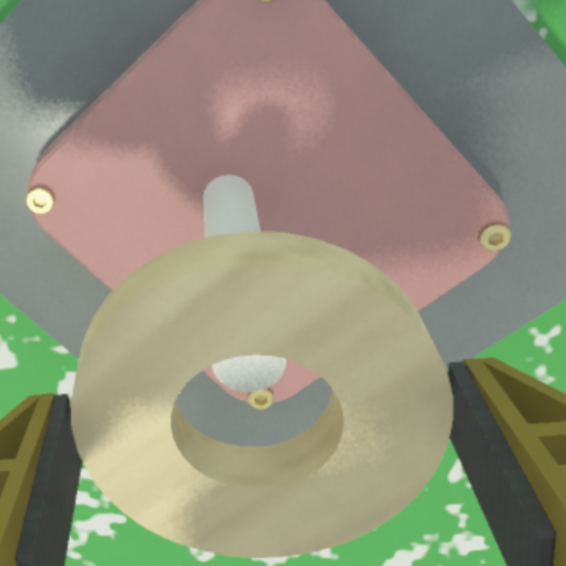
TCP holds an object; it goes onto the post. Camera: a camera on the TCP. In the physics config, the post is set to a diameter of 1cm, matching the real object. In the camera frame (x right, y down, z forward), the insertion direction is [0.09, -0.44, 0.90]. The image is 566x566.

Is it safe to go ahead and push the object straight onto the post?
Yes. It's lined up and straight, so guide it straight on.
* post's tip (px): [248, 362]
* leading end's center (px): [251, 385]
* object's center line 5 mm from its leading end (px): [254, 411]
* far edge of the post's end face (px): [252, 391]
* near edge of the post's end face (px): [244, 332]
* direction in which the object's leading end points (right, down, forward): [0.09, -0.43, 0.90]
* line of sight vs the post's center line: 37 degrees
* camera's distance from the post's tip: 10.6 cm
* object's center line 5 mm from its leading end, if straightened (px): [254, 411]
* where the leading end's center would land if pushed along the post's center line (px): [247, 355]
